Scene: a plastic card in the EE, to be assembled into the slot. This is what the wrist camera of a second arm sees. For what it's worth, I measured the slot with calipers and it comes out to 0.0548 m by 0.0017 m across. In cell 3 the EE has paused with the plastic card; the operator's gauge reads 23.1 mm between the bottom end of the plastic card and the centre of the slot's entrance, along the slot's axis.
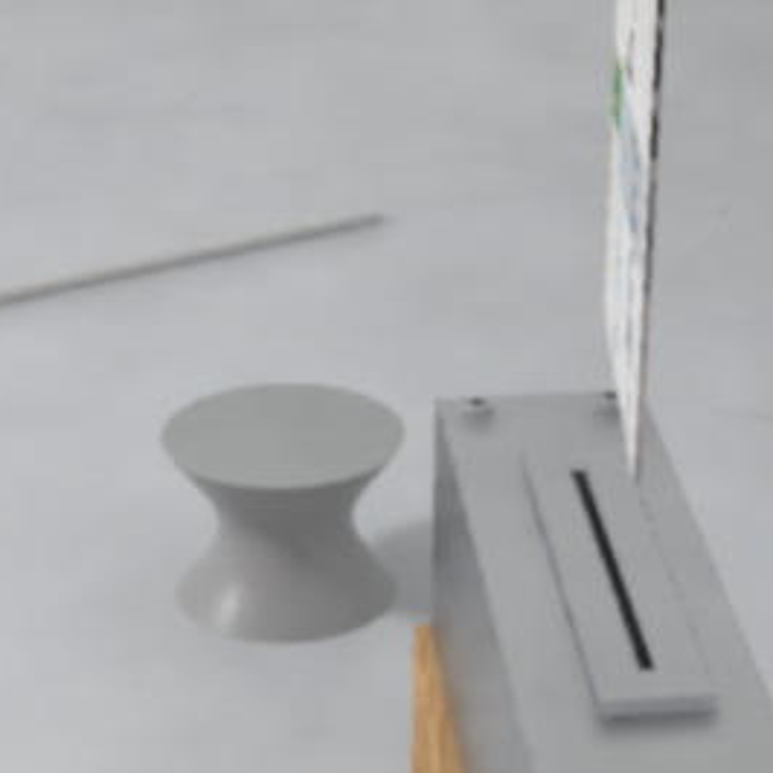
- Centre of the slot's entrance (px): (611, 560)
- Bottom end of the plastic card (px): (621, 391)
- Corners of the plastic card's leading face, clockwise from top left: (605, 316), (612, 315), (640, 478), (632, 478)
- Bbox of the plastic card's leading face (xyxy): [605, 315, 640, 478]
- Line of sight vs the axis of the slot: 63°
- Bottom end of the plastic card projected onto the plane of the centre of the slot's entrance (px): (608, 565)
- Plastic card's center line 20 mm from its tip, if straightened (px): (633, 225)
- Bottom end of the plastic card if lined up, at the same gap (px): (624, 386)
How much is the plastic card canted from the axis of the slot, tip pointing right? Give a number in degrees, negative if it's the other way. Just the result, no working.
+1
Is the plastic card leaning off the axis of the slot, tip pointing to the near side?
Yes
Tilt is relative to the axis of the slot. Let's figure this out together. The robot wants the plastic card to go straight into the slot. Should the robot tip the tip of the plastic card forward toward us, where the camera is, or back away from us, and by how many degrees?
Back away from us, 2 degrees.
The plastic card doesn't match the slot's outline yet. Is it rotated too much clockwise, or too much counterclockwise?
It's rotated too much clockwise.
